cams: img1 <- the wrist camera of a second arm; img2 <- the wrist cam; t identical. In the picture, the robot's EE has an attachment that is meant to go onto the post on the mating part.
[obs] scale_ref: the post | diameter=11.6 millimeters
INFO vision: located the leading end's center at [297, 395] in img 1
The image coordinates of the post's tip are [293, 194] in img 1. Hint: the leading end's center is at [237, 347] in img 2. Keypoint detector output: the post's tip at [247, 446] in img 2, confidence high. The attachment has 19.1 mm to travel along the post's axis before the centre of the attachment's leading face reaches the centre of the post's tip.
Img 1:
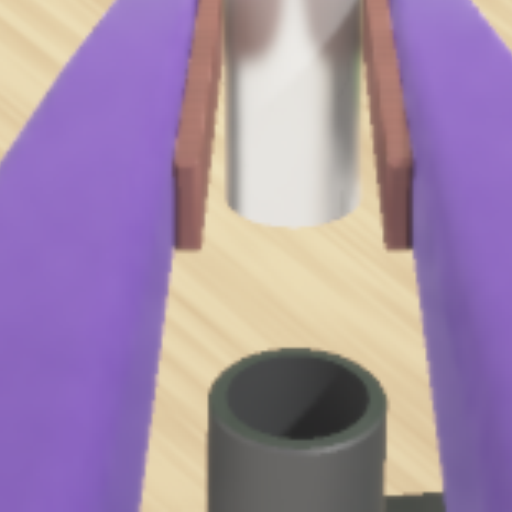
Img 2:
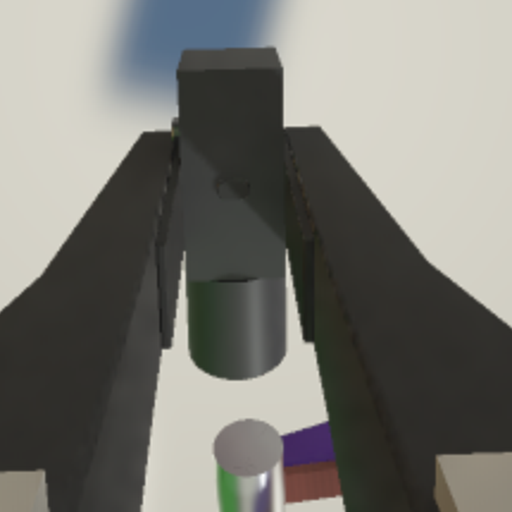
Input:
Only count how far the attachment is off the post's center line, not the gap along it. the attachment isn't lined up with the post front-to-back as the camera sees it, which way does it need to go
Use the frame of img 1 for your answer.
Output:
forward, toward the camera
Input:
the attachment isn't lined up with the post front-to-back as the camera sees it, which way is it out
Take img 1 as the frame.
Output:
back, away from the camera
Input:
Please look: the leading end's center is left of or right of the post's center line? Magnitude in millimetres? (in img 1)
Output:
Right, 0.3 mm
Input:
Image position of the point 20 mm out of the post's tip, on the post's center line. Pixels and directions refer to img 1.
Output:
[293, 411]
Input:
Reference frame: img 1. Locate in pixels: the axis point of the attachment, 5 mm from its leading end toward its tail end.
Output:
[296, 448]
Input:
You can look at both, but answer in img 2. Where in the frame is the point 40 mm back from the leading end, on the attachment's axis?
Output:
[230, 103]
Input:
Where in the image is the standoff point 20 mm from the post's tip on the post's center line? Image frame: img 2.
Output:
[242, 340]
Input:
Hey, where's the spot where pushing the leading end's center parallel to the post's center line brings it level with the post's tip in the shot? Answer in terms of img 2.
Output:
[243, 448]
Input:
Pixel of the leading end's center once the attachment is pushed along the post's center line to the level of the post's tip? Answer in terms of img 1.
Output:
[297, 189]
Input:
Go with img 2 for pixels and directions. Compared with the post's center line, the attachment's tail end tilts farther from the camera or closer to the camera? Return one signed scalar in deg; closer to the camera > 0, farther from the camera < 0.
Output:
-1.5
